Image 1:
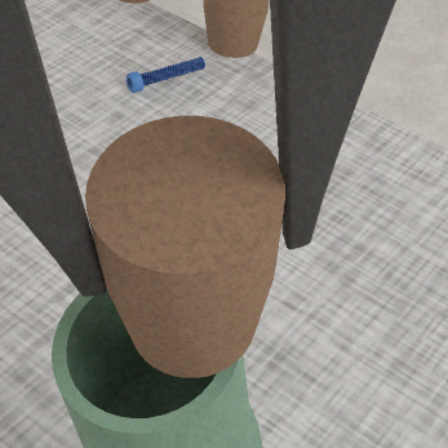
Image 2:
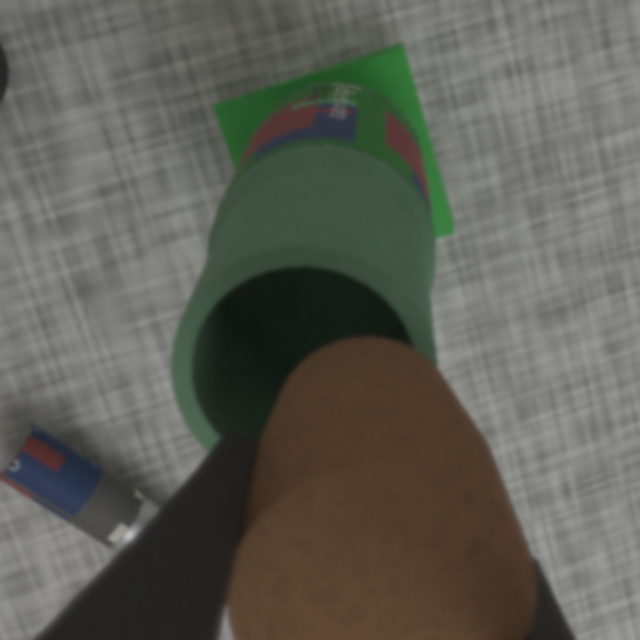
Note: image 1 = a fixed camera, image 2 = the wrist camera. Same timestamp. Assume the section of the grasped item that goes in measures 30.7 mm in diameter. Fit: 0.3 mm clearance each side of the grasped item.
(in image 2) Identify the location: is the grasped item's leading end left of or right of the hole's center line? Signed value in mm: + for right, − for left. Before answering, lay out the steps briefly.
Leading end at x=365, y=418, hole at x=304, y=373
Gap along the axis ≈ 4.9 mm
Pushed straight in, it lands at x=366, y=403
Its miss has a component of 64.4 px right
Scale that way ≈ 7.2 px/mm
Offset = 64.4 / 7.2 = 8.9 mm
Answer: +8.9
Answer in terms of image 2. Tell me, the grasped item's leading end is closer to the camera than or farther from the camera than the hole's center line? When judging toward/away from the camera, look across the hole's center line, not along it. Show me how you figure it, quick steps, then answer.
Image 2: leading end at x=365, y=418, hole at x=304, y=373
Image 1: leading end at x=193, y=320, hole at x=146, y=342
Let g be the gap along the axis, d the offset away from image 2's camera, and s the offset to the right in image 2
s ≈ 8.9 mm
In image 2 it looks 4.9 mm out along the axis: 0.4 g + 0.91 d - 0.06 s = 4.9
In image 1 it looks 1.5 mm out along the axis: 0.5 g - 0.83 d + 0.24 s = 1.5
Solving: g = 5.0 mm, d = 3.8 mm
Answer: farther
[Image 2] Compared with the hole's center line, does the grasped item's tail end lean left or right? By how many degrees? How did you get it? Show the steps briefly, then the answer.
Leading end at x=365, y=418
30 mm back along its center line: x=377, y=542
If it were straight, that would be at x=361, y=535
The difference has a component of 16.4 px right
At about 8.88 px/mm, that's 16.4 / 8.88 = 1.8 mm
Its tail end leans asin(1.8 / 30) = 3° that way, so its leading end points left
Answer: 3° right
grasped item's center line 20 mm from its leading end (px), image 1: x=189, y=261
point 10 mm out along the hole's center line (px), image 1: x=139, y=315
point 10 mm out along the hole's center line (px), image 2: x=299, y=403
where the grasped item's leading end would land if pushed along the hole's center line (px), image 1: x=195, y=332
